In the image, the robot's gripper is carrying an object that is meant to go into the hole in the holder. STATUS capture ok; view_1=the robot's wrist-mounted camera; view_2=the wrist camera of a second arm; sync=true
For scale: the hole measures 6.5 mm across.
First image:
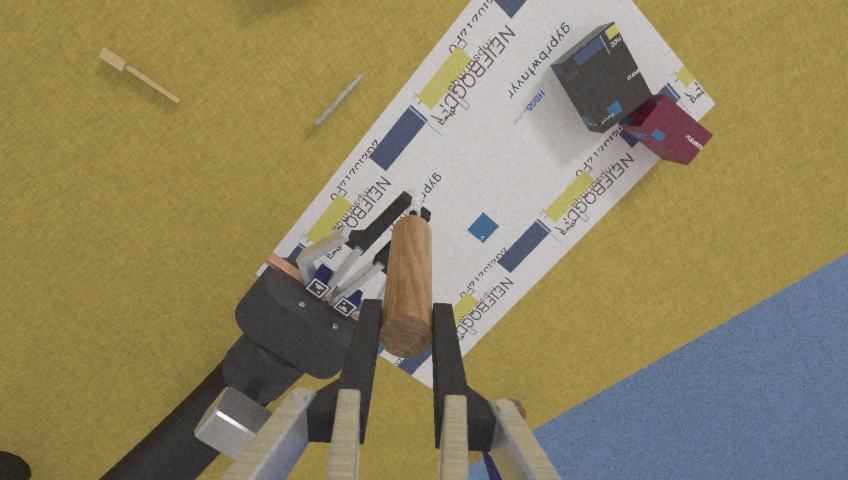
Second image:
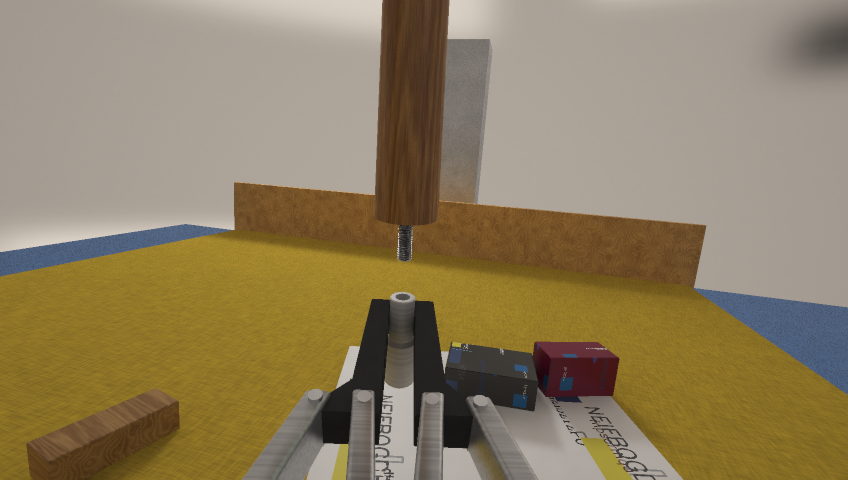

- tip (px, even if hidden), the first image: (412, 222)
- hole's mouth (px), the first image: (413, 214)
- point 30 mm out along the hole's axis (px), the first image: (412, 230)
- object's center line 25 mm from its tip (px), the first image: (411, 237)
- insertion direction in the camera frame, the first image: [0.02, -0.41, 0.91]
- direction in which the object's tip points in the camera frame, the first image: [0.02, -0.41, 0.91]
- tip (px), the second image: (404, 259)
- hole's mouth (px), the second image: (402, 296)
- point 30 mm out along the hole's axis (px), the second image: (405, 230)
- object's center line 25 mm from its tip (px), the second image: (406, 201)
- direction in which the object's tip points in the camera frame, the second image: [-0.05, 0.95, 0.31]
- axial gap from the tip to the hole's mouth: 0.017 m
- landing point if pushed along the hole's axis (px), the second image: (402, 296)
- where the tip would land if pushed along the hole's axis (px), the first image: (413, 214)
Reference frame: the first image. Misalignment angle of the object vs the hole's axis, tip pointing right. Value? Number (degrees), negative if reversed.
0
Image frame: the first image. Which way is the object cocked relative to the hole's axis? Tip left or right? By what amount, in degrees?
0 degrees
